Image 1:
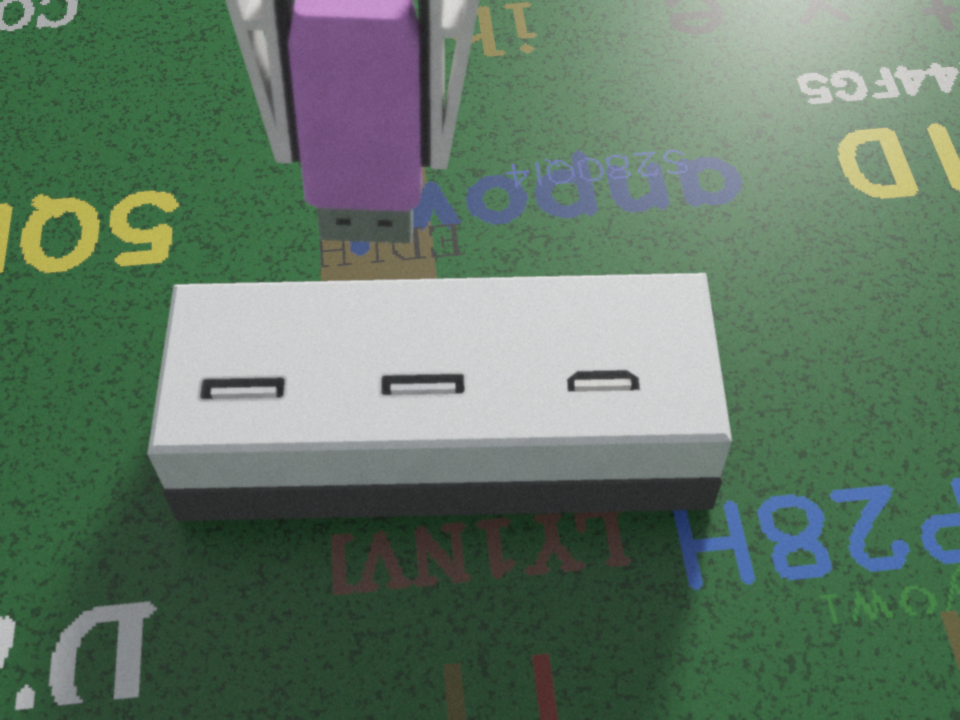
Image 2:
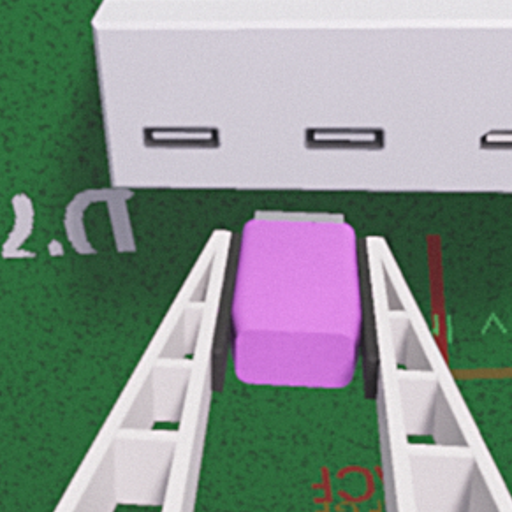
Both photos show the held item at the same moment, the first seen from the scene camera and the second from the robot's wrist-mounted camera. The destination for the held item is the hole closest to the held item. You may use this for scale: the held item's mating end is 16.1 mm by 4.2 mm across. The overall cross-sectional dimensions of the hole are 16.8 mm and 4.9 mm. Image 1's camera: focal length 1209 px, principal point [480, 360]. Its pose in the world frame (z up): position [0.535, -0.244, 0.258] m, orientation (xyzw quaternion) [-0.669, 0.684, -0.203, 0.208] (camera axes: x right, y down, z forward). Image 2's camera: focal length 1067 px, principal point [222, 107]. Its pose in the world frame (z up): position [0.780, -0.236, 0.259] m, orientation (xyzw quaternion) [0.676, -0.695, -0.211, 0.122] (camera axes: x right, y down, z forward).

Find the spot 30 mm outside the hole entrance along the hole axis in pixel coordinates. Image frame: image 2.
[342, 213]

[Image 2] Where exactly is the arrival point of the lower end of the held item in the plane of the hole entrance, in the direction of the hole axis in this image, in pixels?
[308, 118]

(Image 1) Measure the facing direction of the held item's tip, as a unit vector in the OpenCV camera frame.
[-0.03, 0.67, 0.74]

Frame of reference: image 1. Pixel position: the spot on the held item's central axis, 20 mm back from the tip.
[361, 142]

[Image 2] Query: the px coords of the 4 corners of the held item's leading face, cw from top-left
[255, 210], [343, 214], [342, 235], [254, 231]

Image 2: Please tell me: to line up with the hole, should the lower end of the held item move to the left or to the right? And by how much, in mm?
8.0 mm right

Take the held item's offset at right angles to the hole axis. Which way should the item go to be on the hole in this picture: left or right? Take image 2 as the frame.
right

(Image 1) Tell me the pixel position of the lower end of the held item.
[366, 234]

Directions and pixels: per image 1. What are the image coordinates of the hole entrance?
[422, 384]

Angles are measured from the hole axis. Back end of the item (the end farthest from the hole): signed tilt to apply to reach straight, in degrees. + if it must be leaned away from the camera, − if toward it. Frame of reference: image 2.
9°

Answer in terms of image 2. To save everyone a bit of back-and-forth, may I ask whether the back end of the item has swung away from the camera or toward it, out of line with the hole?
Toward

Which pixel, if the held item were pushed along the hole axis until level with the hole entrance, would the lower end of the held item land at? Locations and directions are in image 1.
[384, 364]

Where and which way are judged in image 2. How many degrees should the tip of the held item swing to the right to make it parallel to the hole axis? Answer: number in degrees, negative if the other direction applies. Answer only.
2

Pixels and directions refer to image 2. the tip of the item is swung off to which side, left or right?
left

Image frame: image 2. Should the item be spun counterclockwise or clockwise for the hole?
Counterclockwise

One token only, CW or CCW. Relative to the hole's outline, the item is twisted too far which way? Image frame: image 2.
CW

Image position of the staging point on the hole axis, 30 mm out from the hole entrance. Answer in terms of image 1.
[414, 294]

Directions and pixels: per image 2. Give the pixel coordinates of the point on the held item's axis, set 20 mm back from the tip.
[297, 274]

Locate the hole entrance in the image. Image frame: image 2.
[344, 138]

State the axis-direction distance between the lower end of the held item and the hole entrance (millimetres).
41.1

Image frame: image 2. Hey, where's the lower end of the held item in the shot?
[298, 222]

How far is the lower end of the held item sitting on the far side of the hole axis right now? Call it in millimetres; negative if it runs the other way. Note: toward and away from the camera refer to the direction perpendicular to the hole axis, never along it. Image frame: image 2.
-4.5

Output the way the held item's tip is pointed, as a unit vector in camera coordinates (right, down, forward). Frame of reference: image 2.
[0.08, -0.32, 0.94]

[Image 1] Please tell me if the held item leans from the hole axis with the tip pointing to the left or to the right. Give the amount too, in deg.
3° left

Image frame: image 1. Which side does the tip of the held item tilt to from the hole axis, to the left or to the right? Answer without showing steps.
left
